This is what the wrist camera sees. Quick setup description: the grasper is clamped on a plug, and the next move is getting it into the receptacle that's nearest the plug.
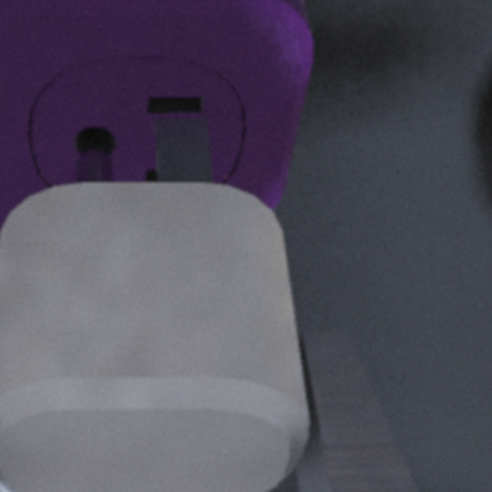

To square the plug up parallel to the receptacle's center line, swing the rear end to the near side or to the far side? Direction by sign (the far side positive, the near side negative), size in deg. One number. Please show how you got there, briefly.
Leading end at (139, 161)
30 mm back along its center line: (141, 347)
If it were straight, that would be at (145, 349)
The difference has a component of 2.1 px to the near side
At about 5.25 px/mm, that's 2.1 / 5.25 = 0.4 mm
Its rear end leans asin(0.4 / 30) = 1° that way, so its leading end points to the far side
=> +1
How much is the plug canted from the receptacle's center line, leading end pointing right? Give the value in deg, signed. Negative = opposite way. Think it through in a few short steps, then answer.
Leading end at (139, 161)
30 mm back along its center line: (141, 347)
If it were straight, that would be at (145, 349)
The difference has a component of 4.7 px left
At about 9.14 px/mm, that's 4.7 / 9.14 = 0.5 mm
Its rear end leans asin(0.5 / 30) = 1° that way, so its leading end points right
=> +1
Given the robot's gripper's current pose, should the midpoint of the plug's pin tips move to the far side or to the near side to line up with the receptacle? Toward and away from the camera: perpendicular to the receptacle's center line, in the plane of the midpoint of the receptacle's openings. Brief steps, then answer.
Leading end at (139, 161), receptacle at (136, 142)
Gap along the axis ≈ 9.0 mm
Pushed straight in, it lands at (138, 116)
Its miss has a component of 26.2 px to the near side
Scale that way ≈ 5.75 px/mm
Offset = 26.2 / 5.75 = 4.6 mm
=> Far side
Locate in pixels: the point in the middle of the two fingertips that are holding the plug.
(139, 360)
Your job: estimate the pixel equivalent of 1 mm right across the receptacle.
7.1
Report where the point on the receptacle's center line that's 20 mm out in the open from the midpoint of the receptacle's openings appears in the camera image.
(139, 248)
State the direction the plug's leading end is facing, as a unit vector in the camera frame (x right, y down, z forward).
[0.01, -0.82, 0.57]
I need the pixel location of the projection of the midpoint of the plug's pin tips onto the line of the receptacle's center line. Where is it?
(138, 187)
